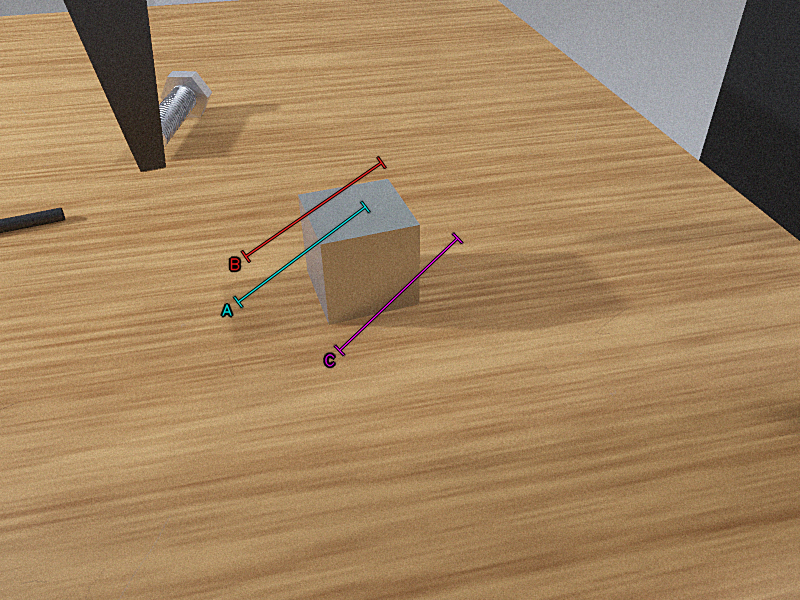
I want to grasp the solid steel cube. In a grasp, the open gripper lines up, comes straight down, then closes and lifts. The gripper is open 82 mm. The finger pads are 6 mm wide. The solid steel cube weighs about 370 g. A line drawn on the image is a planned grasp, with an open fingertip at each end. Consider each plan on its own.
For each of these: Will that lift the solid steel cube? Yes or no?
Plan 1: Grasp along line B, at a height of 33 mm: No
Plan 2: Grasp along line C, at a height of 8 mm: No
